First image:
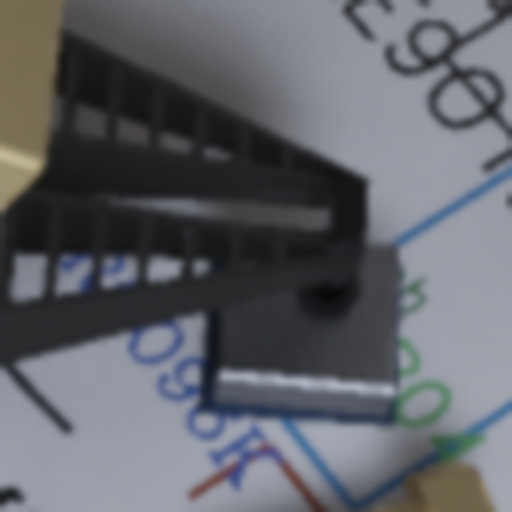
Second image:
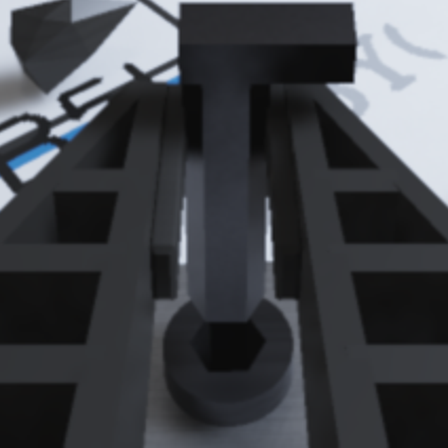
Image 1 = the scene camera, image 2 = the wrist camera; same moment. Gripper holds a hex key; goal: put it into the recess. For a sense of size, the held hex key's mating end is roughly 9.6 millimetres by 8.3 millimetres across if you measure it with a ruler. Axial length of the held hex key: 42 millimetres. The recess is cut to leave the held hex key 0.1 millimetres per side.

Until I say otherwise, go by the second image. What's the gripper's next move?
It's lined up and straight, so guide it straight in.
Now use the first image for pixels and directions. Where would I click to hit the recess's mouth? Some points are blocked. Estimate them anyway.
(327, 286)
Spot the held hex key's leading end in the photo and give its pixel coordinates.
(331, 271)
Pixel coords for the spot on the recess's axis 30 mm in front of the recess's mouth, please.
(342, 227)
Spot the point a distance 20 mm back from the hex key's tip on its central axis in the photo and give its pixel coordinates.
(341, 233)
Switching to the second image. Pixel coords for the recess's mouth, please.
(227, 341)
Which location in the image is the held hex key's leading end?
(226, 297)
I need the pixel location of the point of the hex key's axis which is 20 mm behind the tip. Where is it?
(226, 169)
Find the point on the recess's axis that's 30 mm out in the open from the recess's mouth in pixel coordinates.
(220, 155)
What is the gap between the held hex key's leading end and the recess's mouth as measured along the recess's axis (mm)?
8.0
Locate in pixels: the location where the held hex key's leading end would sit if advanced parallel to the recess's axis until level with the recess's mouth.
(227, 342)
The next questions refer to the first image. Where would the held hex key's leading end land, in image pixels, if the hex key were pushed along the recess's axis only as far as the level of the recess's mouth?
(327, 286)
